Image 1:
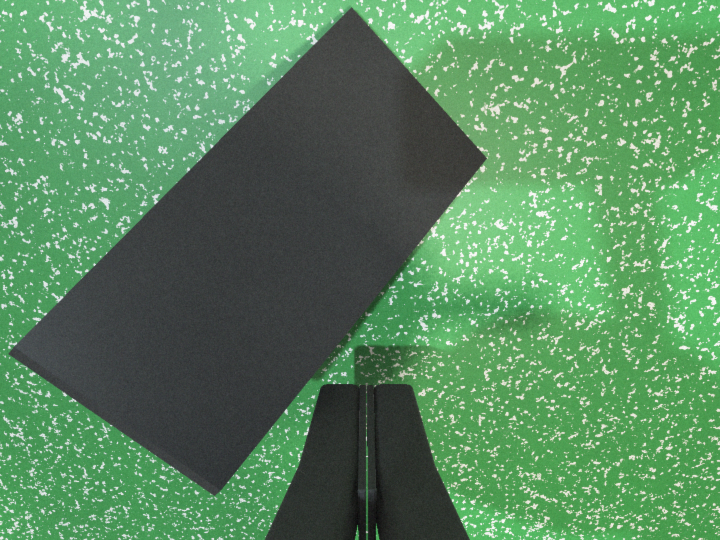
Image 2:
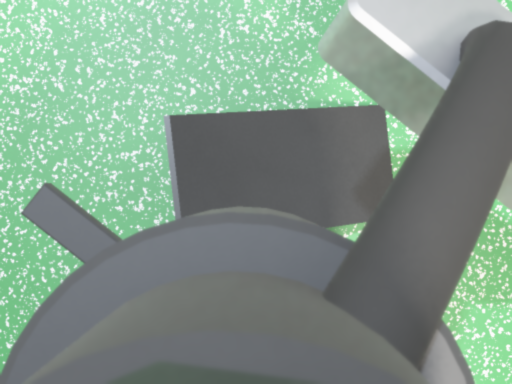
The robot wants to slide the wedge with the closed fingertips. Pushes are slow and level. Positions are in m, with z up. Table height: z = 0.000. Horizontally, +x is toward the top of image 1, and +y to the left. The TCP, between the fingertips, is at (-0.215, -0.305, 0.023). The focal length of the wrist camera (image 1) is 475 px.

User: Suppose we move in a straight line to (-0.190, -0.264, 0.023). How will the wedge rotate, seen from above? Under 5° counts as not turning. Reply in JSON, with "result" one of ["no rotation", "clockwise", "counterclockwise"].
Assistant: {"result": "clockwise"}

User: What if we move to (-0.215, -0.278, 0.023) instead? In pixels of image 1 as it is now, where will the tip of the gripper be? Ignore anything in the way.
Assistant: (254, 413)
